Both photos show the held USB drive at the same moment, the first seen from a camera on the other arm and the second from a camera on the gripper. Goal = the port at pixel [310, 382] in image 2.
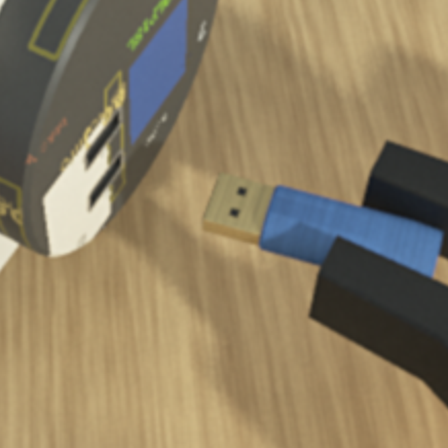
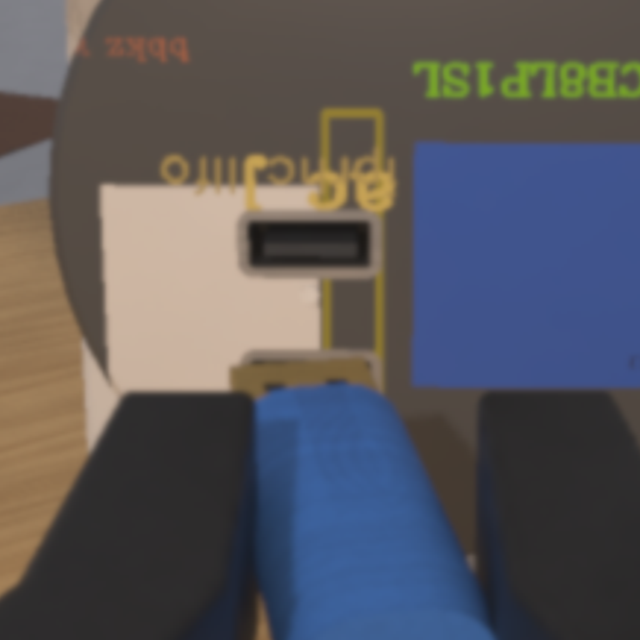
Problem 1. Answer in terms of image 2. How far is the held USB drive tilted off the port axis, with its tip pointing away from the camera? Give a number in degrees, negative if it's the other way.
2
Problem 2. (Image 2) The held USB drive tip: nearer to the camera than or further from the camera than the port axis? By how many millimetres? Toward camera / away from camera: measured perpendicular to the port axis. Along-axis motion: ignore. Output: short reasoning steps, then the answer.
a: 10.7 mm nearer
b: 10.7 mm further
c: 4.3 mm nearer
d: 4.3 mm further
Image 2: tip at (297, 383), port at (310, 382)
Image 1: tip at (210, 200), port at (105, 180)
Let g be the gap along the axis, d the offset away from image 2's camera, and s the offset to the right in image 2
s ≈ -1.3 mm
In image 2 it looks 0.2 mm out along the axis: 0.4 g + 0.92 d + 0.01 s = 0.2
In image 1 it looks 20.9 mm out along the axis: 0.95 g + 0.25 d + 0.19 s = 20.9
Solving: g = 25.1 mm, d = -10.7 mm
Answer: a
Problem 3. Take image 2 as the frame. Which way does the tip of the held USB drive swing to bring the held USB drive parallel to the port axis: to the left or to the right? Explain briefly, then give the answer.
Tip at (297, 383)
30 mm back along its center line: (354, 551)
If it were straight, that would be at (271, 557)
The difference has a component of 80.8 px to the right
At about 14.3 px/mm, that's 80.8 / 14.3 = 5.7 mm
Its rear end leans asin(5.7 / 30) = 11° that way, so its tip points to the left
Answer: Right
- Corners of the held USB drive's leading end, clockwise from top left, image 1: (219, 171), (218, 183), (201, 230), (202, 218)
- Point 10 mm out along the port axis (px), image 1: (146, 199)
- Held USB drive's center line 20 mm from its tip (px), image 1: (306, 227)
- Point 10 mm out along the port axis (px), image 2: (305, 423)
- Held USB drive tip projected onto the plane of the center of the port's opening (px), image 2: (311, 285)
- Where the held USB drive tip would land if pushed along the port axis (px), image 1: (104, 150)
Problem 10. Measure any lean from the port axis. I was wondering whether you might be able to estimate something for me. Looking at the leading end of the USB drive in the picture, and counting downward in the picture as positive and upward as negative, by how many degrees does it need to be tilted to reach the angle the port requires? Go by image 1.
-10°
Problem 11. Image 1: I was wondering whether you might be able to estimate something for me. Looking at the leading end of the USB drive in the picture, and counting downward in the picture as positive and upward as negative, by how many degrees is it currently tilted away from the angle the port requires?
+10°
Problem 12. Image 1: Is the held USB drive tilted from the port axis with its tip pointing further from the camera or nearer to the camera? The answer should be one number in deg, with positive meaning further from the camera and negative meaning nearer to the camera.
-5
